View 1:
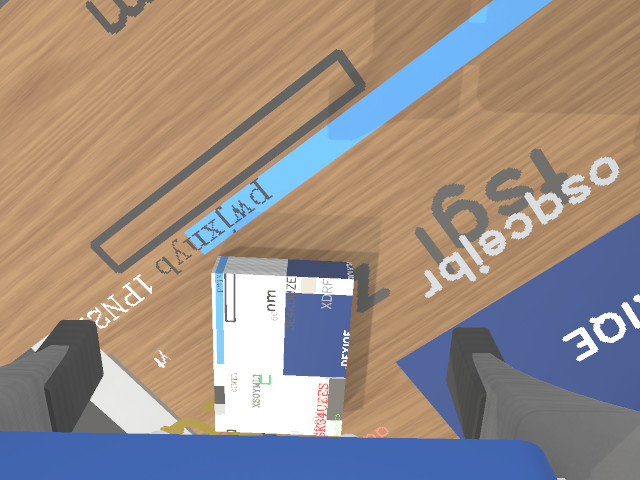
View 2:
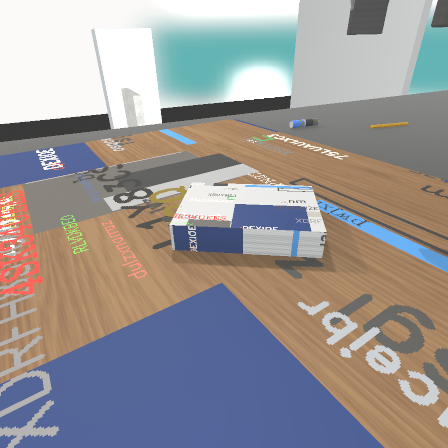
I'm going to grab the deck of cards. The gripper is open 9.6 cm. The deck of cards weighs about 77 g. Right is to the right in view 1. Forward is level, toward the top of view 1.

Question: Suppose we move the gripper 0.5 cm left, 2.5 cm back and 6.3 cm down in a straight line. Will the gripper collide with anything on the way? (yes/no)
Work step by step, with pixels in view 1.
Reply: Path of the gripper's tip: (275, 352) to (276, 314)
Height above the table: 11.0 cm to 4.8 cm
Nothing is in the way.
Answer: no
